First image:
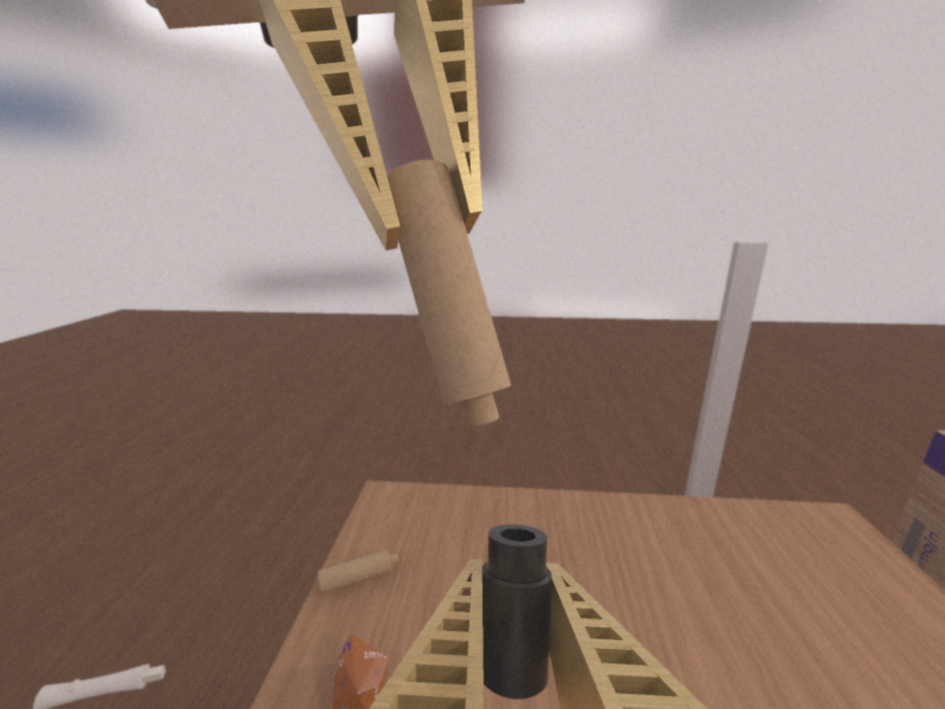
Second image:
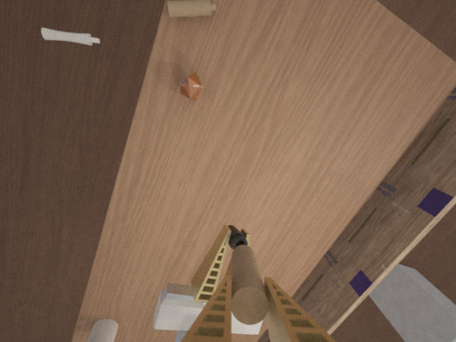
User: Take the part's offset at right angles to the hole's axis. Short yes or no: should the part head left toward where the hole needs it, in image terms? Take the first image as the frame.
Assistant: No
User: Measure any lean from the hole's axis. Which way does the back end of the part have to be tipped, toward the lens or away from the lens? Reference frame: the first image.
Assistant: Away from the lens
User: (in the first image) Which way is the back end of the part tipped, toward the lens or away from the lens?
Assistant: Toward the lens
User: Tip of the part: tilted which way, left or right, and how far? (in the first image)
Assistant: 18° to the right
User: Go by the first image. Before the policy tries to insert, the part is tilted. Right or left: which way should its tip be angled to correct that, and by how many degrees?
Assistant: Left, 18 degrees
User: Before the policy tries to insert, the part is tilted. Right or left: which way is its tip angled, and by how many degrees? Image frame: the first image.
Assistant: Right, 18 degrees
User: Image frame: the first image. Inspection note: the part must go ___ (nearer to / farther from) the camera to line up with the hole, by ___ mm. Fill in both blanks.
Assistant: Nearer to, 2.9 mm
